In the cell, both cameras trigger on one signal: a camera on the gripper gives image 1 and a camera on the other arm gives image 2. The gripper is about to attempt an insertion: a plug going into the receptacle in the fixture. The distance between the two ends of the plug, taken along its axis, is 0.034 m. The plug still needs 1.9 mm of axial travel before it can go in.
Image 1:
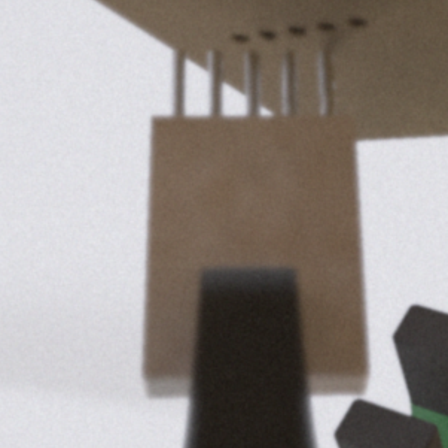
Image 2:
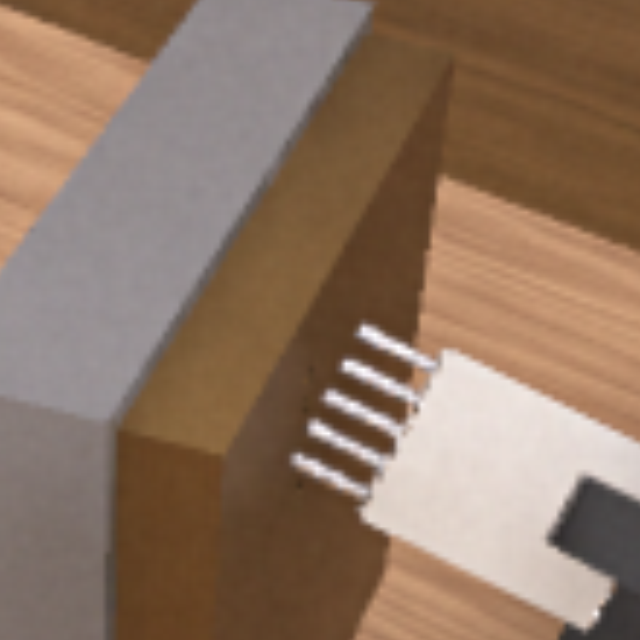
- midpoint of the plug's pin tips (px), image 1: (252, 54)
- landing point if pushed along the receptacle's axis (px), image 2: (308, 390)

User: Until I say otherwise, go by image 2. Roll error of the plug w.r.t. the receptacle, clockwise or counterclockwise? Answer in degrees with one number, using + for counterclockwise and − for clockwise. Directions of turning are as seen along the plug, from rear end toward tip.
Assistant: -38
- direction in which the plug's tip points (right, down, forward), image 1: [-0.03, -0.90, 0.44]
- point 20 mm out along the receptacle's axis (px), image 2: (497, 478)
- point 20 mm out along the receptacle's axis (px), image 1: (252, 236)

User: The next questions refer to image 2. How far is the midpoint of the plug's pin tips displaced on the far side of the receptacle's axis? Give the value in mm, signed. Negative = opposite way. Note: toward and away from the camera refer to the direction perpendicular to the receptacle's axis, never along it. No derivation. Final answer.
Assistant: -3.1

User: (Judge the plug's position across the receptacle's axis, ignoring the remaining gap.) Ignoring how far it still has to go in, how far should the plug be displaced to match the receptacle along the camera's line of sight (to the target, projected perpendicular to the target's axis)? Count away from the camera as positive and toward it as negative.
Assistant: +3.1 mm
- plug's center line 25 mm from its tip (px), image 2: (549, 505)
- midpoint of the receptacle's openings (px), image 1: (297, 31)

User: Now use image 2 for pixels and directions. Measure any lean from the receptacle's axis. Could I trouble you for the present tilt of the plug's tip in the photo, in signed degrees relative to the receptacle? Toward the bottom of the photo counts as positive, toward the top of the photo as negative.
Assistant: -12°
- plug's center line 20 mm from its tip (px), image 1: (254, 237)
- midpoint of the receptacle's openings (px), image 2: (305, 429)
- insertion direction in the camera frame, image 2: [-0.92, -0.29, 0.27]
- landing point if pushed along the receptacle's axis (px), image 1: (256, 36)
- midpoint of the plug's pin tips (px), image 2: (326, 394)

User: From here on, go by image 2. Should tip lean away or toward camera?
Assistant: away

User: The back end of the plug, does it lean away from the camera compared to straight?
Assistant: Yes
